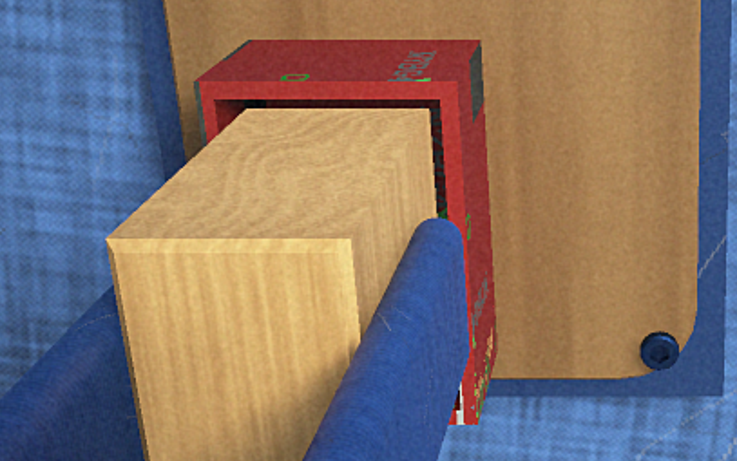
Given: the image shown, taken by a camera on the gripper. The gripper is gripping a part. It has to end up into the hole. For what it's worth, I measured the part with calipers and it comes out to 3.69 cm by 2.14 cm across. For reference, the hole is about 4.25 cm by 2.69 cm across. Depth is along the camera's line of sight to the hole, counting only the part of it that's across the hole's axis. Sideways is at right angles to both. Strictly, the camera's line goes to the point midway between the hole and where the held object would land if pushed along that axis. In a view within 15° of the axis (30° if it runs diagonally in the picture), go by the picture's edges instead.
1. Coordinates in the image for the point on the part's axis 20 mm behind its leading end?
(312, 322)
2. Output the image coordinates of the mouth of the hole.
(343, 262)
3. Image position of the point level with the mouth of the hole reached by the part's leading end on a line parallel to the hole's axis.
(357, 244)
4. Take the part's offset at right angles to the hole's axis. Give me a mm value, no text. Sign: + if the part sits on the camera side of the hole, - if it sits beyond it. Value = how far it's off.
3.2
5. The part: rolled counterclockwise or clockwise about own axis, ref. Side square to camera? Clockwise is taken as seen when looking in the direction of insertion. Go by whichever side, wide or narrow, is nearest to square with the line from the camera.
Counterclockwise
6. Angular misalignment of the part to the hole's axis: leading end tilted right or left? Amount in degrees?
0.0°
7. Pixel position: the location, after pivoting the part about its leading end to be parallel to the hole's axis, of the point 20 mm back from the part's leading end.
(312, 322)
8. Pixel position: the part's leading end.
(354, 250)
